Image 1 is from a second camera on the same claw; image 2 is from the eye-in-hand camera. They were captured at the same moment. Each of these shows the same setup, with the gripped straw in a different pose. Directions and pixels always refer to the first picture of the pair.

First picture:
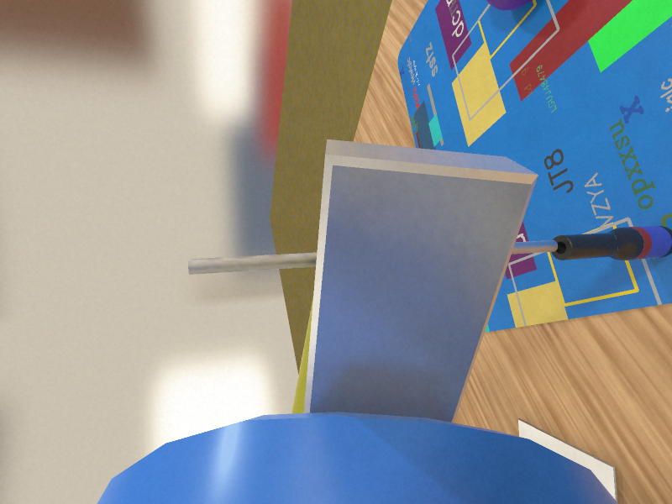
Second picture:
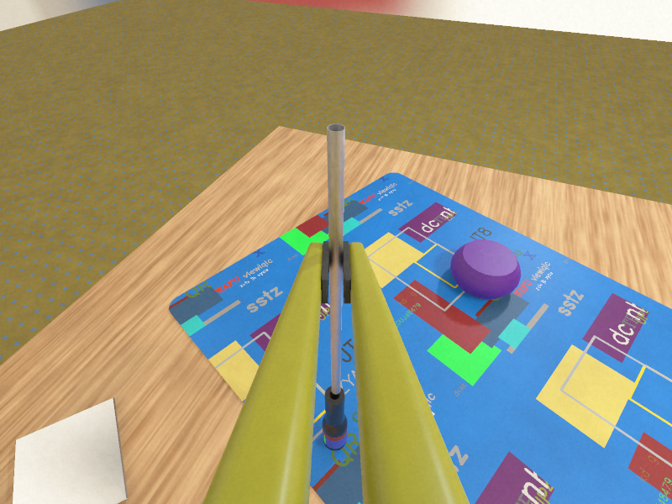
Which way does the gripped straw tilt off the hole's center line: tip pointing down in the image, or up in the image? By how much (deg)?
0 deg
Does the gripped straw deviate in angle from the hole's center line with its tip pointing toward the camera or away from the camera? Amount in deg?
0 deg
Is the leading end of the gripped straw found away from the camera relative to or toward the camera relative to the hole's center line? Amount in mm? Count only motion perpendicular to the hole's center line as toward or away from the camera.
away, 0.5 mm
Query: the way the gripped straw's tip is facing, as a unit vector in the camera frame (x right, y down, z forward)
[0.95, -0.05, 0.30]
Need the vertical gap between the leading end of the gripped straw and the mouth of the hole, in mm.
3.9 mm

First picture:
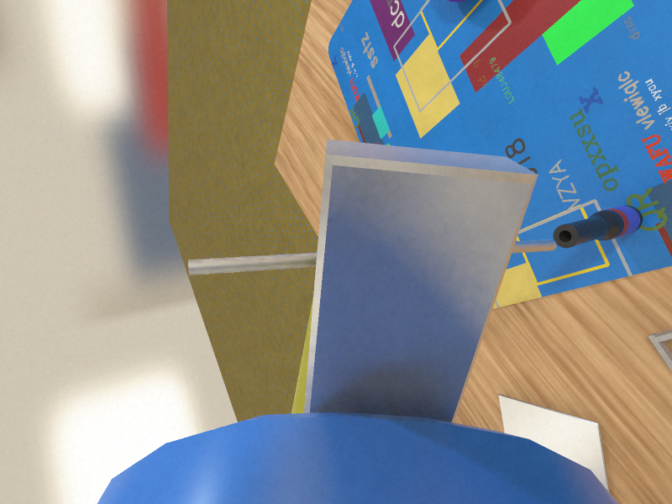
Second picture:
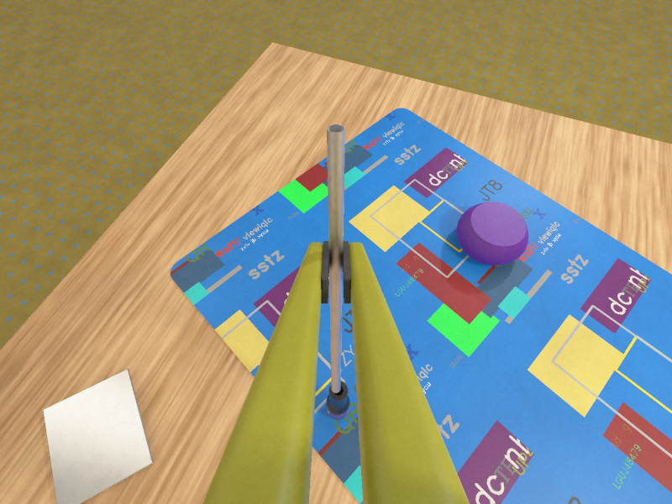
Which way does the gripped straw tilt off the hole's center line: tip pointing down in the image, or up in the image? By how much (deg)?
down, 9 deg
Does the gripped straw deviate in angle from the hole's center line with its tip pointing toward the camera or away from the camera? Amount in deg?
toward, 12 deg
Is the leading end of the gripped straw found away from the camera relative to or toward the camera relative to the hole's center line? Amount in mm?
toward, 0.2 mm
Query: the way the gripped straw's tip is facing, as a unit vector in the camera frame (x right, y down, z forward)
[0.95, -0.05, 0.31]
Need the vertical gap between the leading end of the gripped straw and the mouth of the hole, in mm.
13.9 mm

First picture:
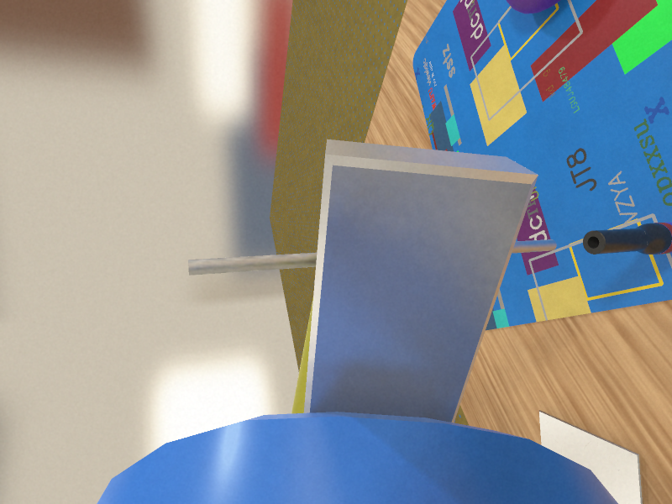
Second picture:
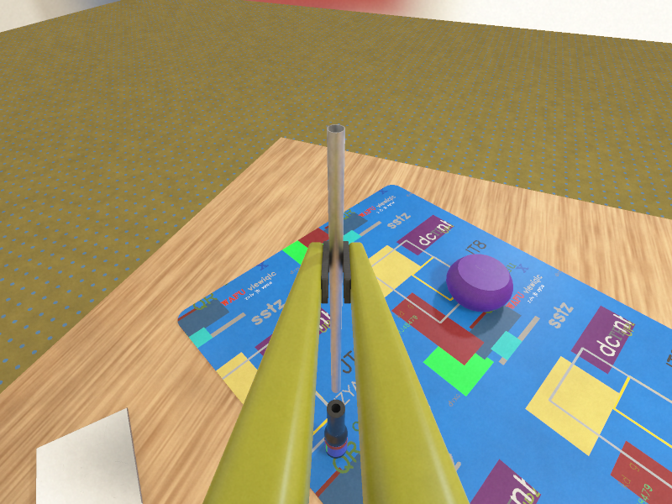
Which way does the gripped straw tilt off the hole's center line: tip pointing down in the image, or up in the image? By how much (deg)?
0 deg
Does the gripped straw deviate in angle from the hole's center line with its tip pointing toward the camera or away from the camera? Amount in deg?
0 deg
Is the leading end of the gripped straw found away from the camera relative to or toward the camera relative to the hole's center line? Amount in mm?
0.0 mm
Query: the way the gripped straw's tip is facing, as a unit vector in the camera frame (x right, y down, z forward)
[0.95, -0.05, 0.31]
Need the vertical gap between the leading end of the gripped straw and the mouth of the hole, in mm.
26.7 mm

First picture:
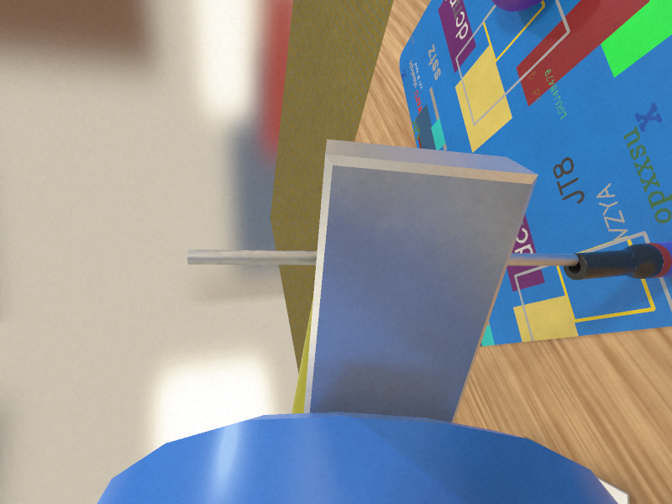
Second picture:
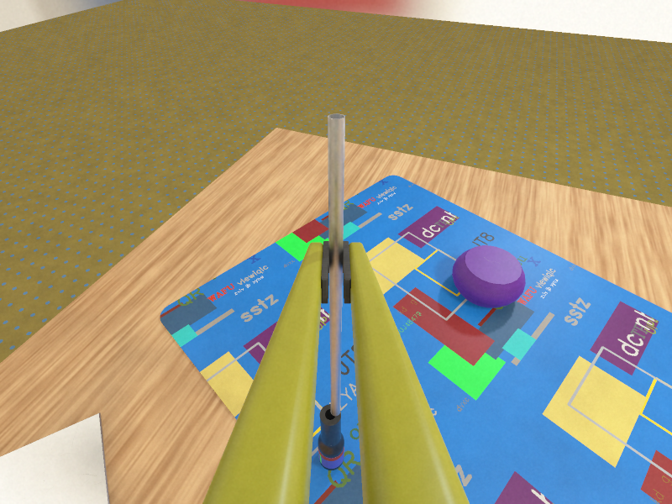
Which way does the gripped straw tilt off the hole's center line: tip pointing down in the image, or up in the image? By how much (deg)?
down, 4 deg
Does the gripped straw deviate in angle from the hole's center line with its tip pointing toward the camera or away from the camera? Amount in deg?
toward, 6 deg
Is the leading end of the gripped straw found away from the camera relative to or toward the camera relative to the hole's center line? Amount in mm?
toward, 0.3 mm
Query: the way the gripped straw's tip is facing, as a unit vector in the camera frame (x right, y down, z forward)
[0.98, 0.01, 0.20]
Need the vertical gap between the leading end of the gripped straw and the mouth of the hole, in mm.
0.5 mm
